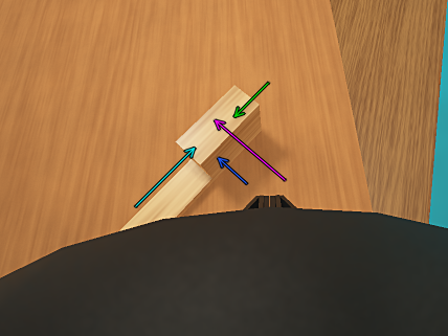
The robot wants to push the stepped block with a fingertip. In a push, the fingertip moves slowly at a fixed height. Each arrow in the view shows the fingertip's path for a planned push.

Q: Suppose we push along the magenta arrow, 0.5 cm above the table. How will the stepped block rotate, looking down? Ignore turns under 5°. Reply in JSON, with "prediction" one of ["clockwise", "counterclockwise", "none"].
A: {"prediction": "counterclockwise"}
